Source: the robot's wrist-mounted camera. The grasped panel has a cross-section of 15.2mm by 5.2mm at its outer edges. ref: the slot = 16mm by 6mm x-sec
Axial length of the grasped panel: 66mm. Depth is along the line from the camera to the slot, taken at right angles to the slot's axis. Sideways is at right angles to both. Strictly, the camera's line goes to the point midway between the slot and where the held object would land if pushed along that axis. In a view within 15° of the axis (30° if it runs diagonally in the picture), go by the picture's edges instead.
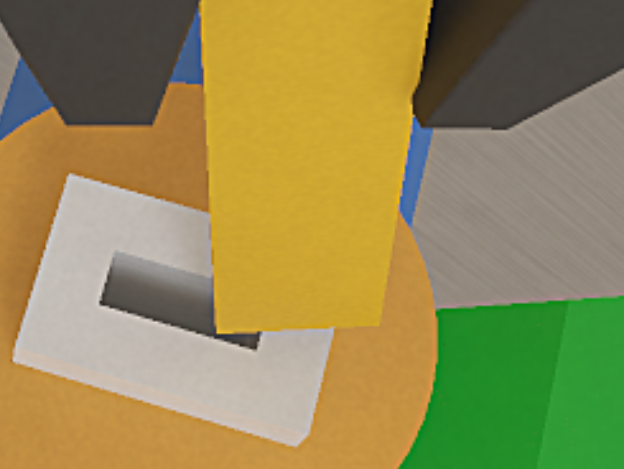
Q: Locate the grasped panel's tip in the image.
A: (294,306)
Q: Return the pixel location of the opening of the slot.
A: (184,299)
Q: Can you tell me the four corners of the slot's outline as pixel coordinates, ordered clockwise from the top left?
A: (114,250), (271,295), (256,351), (98,304)
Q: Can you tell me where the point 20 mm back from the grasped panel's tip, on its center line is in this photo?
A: (300,201)
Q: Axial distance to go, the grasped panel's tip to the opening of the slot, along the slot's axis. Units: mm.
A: 2.9 mm
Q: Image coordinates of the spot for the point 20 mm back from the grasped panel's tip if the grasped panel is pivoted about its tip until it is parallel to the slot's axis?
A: (346,233)
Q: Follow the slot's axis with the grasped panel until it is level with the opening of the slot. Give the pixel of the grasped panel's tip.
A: (288,315)
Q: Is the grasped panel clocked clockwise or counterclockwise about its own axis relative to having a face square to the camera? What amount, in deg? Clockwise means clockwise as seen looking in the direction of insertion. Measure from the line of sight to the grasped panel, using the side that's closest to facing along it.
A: 7° counterclockwise
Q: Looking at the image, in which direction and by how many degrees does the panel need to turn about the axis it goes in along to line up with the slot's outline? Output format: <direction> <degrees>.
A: clockwise 17
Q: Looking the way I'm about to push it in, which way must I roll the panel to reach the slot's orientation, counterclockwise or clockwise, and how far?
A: Clockwise, 17°.
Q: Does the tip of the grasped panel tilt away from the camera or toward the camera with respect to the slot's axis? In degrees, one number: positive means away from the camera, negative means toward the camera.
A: -2
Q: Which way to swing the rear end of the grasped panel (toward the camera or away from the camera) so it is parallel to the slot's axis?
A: toward
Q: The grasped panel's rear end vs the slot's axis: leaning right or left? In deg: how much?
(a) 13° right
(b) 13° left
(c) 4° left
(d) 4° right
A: b
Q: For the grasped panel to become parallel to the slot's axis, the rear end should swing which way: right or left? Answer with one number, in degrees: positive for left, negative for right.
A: -13
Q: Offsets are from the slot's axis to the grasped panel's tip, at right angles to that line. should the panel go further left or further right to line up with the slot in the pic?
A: further left
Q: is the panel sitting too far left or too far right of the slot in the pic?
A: too far right
